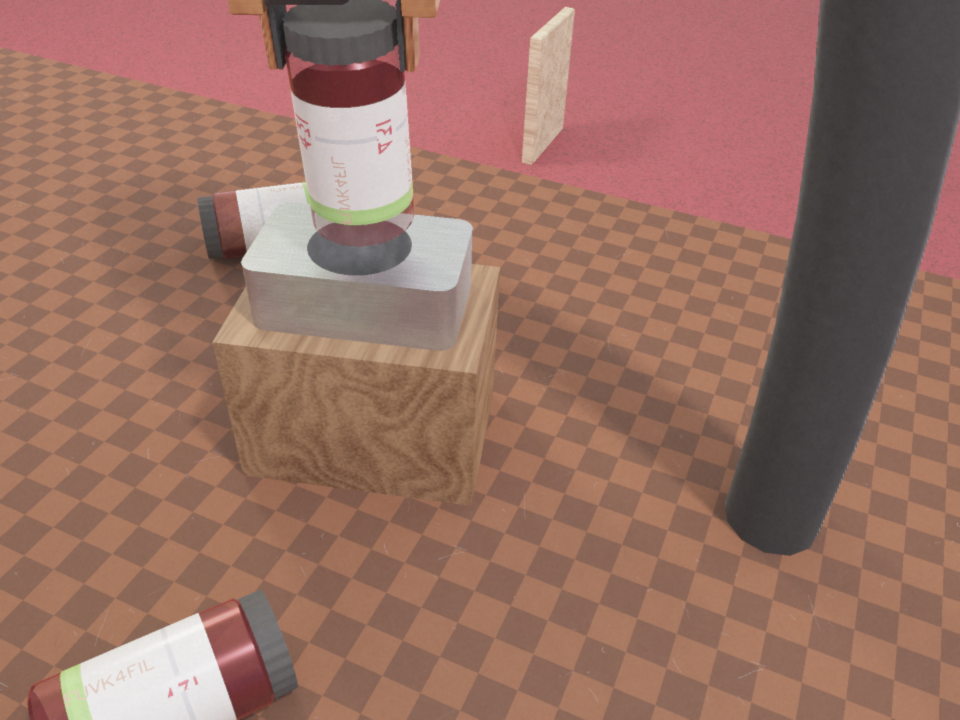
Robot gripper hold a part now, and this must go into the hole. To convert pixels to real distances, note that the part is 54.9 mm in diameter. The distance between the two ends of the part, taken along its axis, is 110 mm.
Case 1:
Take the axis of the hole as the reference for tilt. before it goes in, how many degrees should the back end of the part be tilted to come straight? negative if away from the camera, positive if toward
-1.6°

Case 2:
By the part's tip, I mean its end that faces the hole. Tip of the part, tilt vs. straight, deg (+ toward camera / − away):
-1.6°

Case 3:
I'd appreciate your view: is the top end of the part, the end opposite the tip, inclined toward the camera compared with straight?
Yes

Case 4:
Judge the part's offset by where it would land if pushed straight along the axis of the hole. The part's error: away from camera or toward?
Toward the camera.

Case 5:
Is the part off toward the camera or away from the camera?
toward the camera

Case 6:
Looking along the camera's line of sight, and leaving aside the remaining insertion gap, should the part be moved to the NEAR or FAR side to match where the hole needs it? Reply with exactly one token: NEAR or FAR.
FAR

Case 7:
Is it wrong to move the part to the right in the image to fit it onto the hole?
Yes

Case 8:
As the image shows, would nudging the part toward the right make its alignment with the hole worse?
Yes

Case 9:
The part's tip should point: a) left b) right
a
